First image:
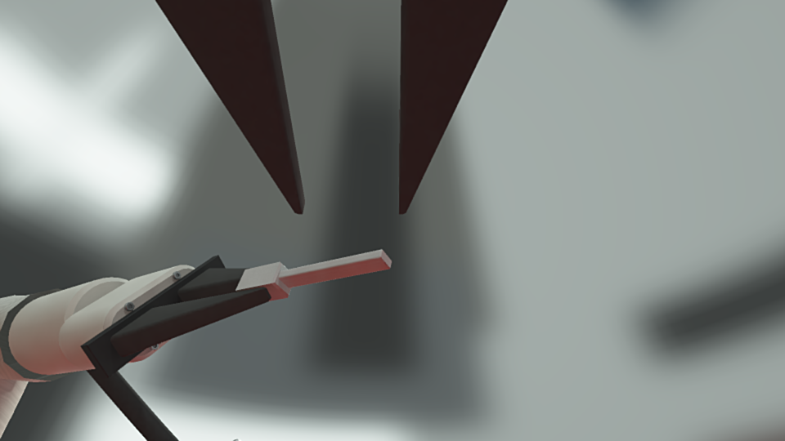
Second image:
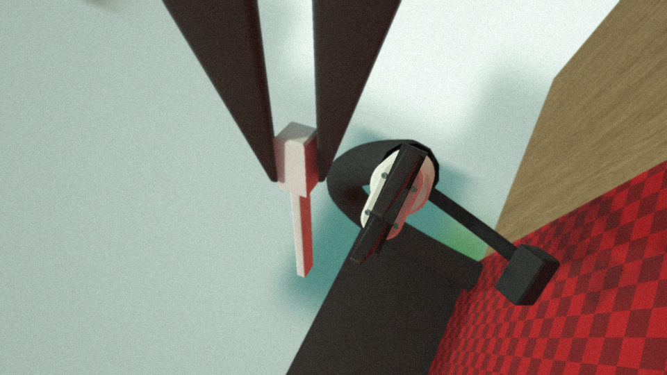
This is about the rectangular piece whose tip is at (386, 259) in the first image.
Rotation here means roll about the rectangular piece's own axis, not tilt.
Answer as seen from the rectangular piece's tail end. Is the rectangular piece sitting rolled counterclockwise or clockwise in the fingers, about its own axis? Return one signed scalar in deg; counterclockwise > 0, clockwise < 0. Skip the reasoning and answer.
-25
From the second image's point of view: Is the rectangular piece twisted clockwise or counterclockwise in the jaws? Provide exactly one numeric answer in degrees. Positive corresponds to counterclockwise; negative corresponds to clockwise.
-25
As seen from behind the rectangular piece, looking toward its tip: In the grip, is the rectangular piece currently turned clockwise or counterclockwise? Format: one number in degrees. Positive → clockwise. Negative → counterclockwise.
25
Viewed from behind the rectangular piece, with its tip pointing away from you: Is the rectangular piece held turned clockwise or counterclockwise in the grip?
clockwise
